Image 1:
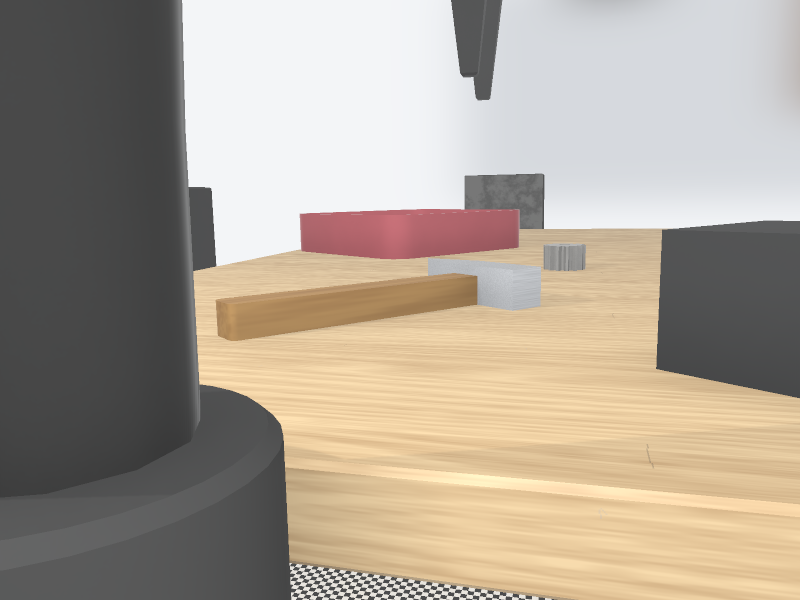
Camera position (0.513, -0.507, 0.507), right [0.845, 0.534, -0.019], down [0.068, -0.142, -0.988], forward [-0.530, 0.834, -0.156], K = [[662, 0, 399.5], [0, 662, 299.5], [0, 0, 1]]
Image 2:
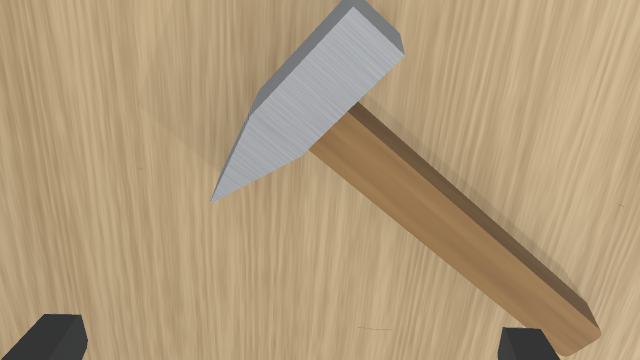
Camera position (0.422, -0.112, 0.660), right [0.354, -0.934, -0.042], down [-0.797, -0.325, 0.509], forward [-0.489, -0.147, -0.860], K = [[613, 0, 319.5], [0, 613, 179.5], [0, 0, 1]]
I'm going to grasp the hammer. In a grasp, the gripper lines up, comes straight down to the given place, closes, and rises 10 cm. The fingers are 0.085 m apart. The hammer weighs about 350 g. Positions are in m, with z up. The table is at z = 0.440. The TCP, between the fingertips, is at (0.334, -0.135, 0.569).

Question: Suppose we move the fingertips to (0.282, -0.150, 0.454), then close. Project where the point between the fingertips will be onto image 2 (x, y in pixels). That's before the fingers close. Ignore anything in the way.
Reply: (306, 225)

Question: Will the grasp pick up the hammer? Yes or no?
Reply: No

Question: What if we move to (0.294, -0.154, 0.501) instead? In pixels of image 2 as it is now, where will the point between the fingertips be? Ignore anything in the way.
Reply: (323, 283)

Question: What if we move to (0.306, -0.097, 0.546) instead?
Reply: (120, 297)

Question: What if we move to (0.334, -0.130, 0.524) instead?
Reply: (289, 206)

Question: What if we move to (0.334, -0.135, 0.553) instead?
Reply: (295, 283)
